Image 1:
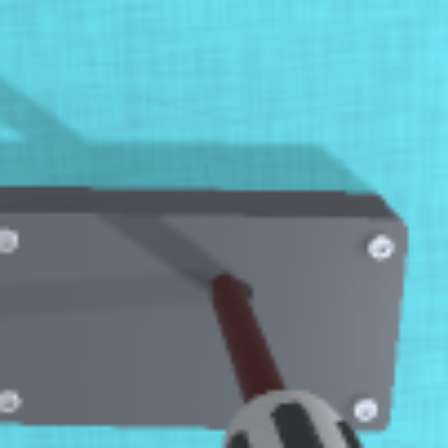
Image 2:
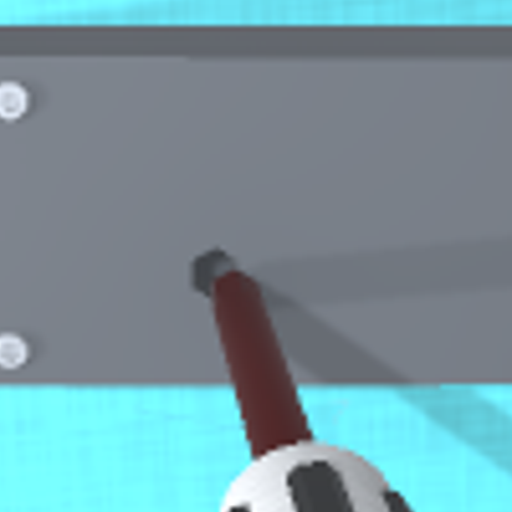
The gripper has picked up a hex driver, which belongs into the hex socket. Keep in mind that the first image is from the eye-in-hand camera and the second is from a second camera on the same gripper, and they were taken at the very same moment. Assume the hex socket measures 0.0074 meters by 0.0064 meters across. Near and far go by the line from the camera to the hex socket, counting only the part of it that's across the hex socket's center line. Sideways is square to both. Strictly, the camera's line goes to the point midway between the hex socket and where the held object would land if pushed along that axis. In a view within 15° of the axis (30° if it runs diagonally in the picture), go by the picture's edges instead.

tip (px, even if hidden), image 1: [224, 287]
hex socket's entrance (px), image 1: [235, 295]
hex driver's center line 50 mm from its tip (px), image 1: [257, 374]
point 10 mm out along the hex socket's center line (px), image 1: [239, 309]
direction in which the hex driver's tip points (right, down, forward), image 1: [0.00, -0.36, 0.93]
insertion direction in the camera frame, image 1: [0.04, -0.35, 0.94]
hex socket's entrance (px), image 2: [214, 274]
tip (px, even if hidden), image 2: [233, 292]
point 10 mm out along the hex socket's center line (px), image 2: [224, 295]
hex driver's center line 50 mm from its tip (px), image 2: [274, 420]
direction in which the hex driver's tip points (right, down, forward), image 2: [0.00, -0.36, 0.93]
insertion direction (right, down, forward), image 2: [-0.04, -0.37, 0.93]
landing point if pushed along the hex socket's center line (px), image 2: [232, 288]
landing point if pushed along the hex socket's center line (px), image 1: [224, 285]
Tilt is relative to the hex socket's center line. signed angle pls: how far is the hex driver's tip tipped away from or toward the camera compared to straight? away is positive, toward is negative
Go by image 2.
+2°
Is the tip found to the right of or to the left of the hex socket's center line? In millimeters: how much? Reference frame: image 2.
right, 1.3 mm
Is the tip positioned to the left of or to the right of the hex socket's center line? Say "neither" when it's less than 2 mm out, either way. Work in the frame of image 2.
neither
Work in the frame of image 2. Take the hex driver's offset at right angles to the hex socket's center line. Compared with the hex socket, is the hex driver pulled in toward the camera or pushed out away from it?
Pushed out
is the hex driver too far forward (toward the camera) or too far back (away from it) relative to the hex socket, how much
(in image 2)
too far back, 2.9 mm
